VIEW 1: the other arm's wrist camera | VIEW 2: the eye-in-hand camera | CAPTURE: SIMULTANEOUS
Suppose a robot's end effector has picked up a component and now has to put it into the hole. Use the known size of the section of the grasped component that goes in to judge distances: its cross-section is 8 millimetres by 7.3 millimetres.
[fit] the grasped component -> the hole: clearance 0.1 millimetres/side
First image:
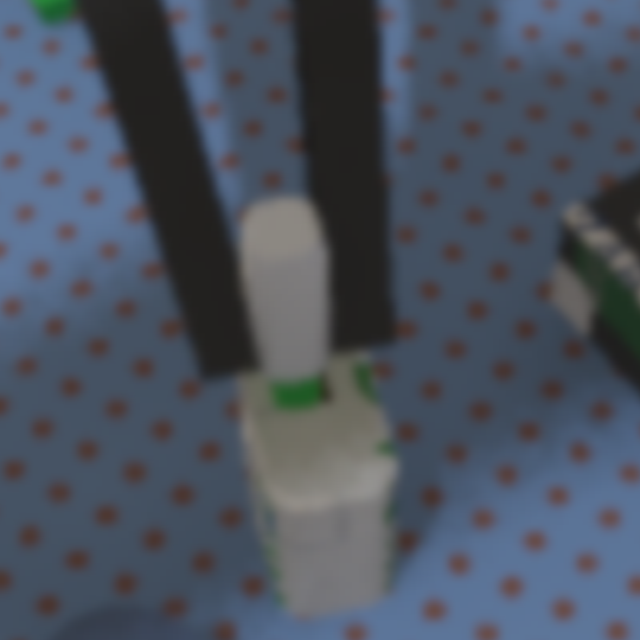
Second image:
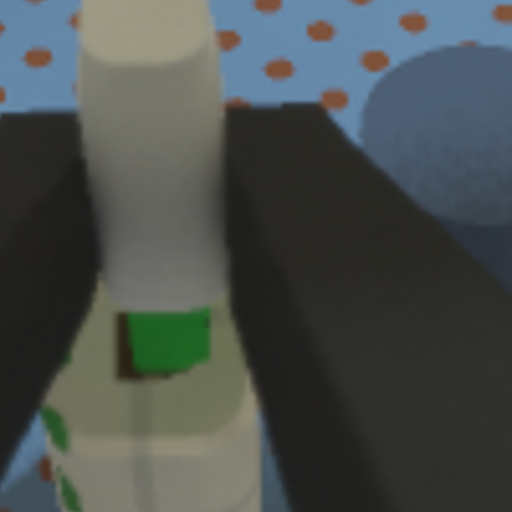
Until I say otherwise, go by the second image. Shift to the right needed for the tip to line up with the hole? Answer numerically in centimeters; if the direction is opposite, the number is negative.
-0.20
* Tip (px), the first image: (294, 390)
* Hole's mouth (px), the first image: (305, 385)
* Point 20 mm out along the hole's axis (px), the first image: (300, 315)
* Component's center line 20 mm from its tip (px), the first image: (288, 321)
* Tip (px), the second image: (173, 338)
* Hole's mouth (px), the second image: (153, 345)
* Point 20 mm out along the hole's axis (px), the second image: (139, 217)
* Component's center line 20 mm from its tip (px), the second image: (161, 209)
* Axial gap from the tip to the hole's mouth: 0.02 cm
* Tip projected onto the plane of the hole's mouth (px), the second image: (173, 339)
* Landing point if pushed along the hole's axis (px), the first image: (294, 391)
